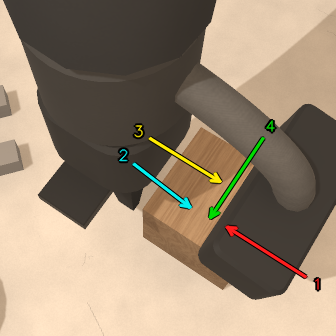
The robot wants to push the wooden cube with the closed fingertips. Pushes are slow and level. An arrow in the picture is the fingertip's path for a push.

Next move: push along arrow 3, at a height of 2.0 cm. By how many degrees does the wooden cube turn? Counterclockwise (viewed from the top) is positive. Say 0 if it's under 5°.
-25

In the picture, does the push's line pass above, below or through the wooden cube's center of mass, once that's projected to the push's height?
Above it

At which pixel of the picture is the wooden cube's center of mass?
[212, 211]

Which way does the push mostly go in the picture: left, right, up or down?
right

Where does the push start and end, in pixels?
From [150, 138] to [219, 181]
